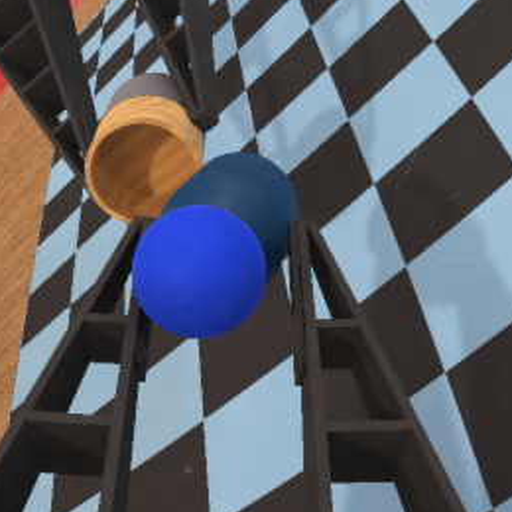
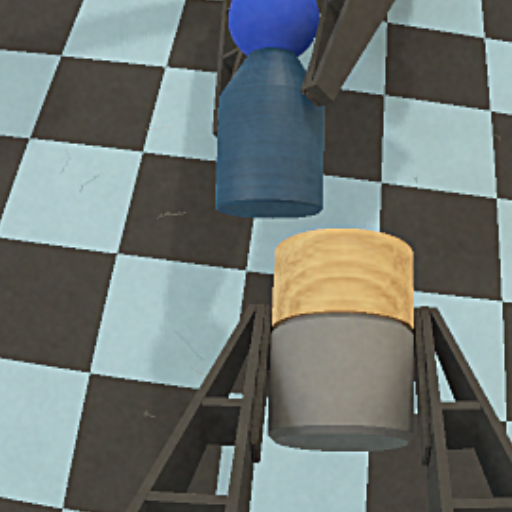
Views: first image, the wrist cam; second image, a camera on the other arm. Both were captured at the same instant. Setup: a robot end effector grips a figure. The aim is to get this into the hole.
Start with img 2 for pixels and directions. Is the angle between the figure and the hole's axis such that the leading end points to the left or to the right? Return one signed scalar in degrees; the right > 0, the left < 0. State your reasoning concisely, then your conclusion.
Leading end at [269, 210]
30 mm back along its center line: [272, 78]
If it were straight, that would be at [275, 92]
The difference has a component of 2.9 px to the left
At about 4.39 px/mm, that's 2.9 / 4.39 = 0.7 mm
Its back end leans asin(0.7 / 30) = 1° that way, so its leading end points to the right
So: 1
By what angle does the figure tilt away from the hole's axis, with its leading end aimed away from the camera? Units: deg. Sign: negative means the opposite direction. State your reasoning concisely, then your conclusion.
Leading end at [269, 210]
30 mm back along its center line: [272, 78]
If it were straight, that would be at [275, 92]
The difference has a component of 18.5 px nearer to the camera
At about 2.38 px/mm, that's 18.5 / 2.38 = 7.8 mm
Its back end leans asin(7.8 / 30) = 15° that way, so its leading end points further from the camera
So: 15
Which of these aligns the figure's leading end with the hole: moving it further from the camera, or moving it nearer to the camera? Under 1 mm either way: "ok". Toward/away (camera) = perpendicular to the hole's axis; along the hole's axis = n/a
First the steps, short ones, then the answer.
Img 2: leading end at [269, 210], hole at [343, 255]
Img 1: leading end at [241, 207], hole at [143, 173]
Let g be the gap along the axis, d the offset away from img 2's camera, and s the offset to the right in img 2
s ≈ -15.5 mm
In img 2 it looks 9.3 mm out along the axis: 0.93 g - 0.36 d - 0.02 s = 9.3
In img 1 it looks 21.2 mm across the axis (right is positive): 0.84 d - 0.54 s = 21.2
Solving: g = 15.6 mm, d = 15.3 mm
So: Nearer
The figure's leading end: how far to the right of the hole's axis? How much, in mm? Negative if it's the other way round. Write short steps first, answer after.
Leading end at [269, 210], hole at [343, 255]
Gap along the axis ≈ 15.5 mm
Pushed straight in, it lands at [265, 279]
Its miss has a component of 77.5 px to the left
Scale that way ≈ 5.01 px/mm
Offset = 77.5 / 5.01 = 15.5 mm
So: -15.5
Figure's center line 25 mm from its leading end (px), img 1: [220, 239]
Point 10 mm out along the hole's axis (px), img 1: [138, 191]
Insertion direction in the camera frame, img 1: [0.05, -0.32, 0.94]
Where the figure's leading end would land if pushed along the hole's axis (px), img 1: [240, 177]
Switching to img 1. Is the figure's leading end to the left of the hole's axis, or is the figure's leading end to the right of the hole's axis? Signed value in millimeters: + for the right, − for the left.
21.7
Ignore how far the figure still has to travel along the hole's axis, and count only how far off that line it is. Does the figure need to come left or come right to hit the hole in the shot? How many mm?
Left, 21.7 mm
